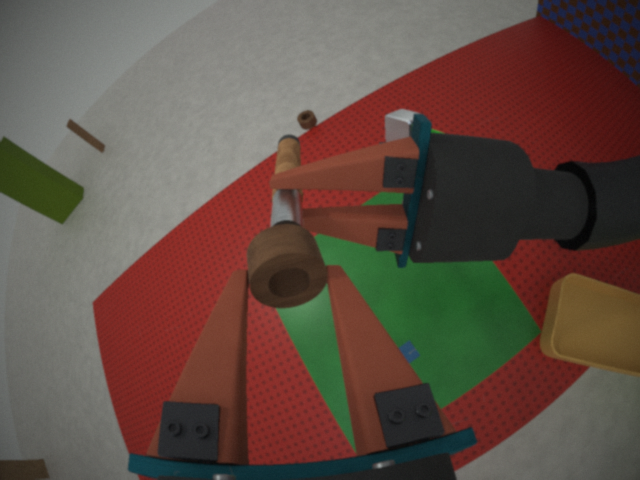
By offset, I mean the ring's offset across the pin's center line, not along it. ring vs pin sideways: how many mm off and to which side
2 mm, left

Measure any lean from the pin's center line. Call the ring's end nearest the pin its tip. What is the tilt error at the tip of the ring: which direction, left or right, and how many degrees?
Left, 10°
